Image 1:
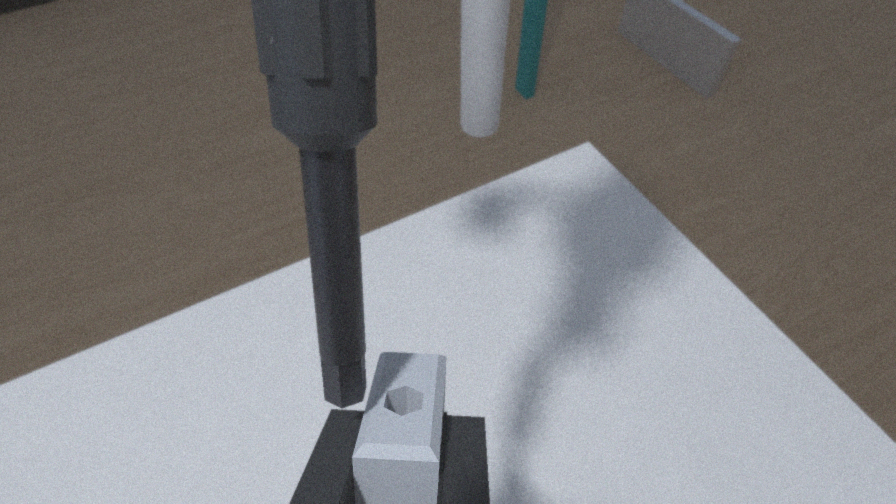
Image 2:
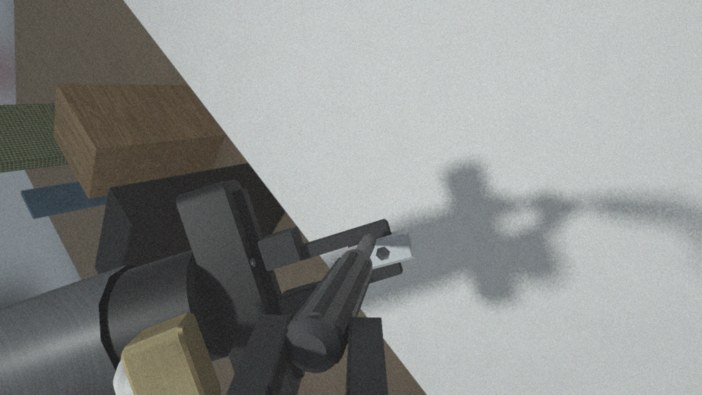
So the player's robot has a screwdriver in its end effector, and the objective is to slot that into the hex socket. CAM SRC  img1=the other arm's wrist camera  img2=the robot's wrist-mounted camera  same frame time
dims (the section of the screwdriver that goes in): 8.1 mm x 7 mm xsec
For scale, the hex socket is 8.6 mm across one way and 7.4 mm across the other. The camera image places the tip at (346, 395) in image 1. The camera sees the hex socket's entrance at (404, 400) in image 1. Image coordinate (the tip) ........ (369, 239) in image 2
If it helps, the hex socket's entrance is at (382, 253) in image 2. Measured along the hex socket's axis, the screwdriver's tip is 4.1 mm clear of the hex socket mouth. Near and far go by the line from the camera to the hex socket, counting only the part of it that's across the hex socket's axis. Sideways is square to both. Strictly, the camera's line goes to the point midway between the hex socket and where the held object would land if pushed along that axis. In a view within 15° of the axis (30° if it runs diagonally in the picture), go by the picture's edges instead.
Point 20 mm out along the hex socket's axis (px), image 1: (403, 313)
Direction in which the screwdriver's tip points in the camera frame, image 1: [-0.03, 0.90, 0.43]
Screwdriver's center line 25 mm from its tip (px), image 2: (363, 251)
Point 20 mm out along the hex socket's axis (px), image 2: (379, 263)
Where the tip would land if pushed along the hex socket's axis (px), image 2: (370, 238)
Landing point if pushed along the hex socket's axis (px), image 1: (347, 412)

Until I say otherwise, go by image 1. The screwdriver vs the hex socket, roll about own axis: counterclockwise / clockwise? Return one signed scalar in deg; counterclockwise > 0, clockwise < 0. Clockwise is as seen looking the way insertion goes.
2

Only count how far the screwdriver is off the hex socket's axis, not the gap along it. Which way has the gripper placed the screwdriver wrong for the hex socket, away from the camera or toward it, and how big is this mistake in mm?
Toward the camera, 1.9 mm.

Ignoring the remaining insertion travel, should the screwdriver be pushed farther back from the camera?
Yes.

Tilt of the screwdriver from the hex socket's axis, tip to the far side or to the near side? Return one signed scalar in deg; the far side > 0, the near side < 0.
0
